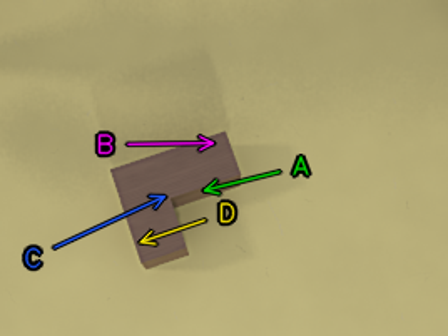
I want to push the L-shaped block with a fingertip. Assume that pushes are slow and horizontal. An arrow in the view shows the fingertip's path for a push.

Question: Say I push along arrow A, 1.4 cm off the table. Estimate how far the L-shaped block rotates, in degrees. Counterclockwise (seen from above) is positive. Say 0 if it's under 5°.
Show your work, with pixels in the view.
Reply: The push goes from (279, 171) to (204, 190).
In the view, it goes mostly left.
The center of mass is at (171, 194).
The push's line passes through the center of mass.
Pushing left, through the center of mass, slides it with almost no turn.
Answer: 0
